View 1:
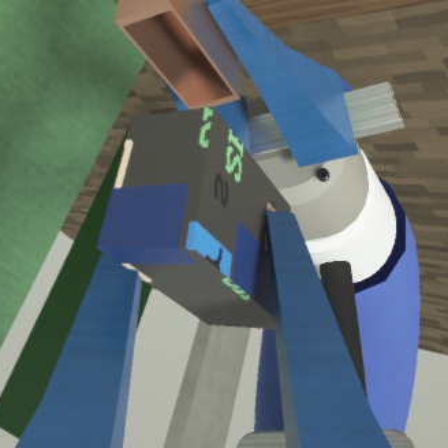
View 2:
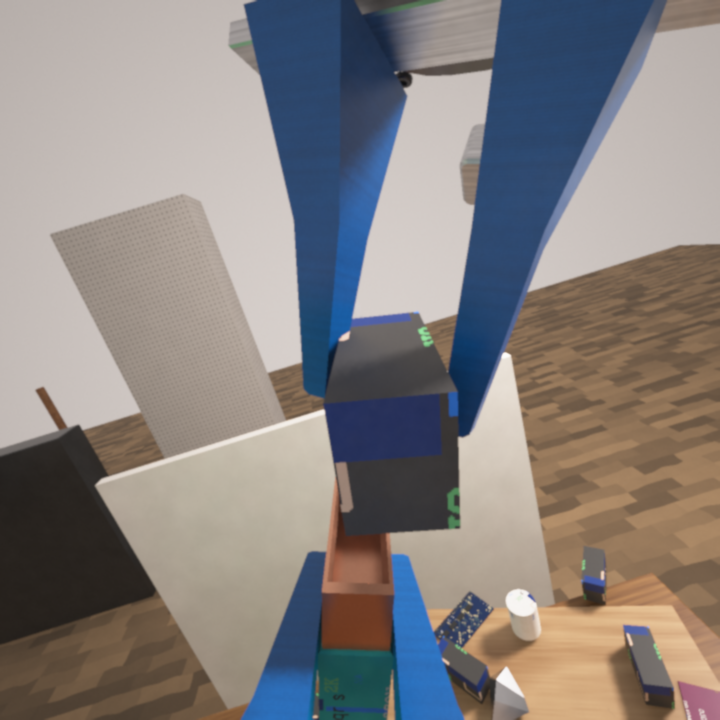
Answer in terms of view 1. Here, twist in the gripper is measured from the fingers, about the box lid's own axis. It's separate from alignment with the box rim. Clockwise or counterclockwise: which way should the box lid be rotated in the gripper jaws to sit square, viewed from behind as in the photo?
Clockwise
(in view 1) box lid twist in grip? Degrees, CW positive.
-26°
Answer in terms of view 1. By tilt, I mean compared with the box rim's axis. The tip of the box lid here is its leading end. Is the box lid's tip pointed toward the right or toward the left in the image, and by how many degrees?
Toward the right, 7°
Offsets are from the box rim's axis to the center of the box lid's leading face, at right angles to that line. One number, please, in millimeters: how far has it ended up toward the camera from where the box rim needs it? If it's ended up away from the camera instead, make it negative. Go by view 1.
-3.3 mm
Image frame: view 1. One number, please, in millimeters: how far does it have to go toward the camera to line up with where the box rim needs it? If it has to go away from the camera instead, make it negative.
+3.3 mm
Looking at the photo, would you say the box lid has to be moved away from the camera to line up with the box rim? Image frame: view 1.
No
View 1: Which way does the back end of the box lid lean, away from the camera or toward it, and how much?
Away from the camera, 4 degrees.
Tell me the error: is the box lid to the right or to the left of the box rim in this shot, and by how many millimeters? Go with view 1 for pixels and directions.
To the right, 10.7 millimeters
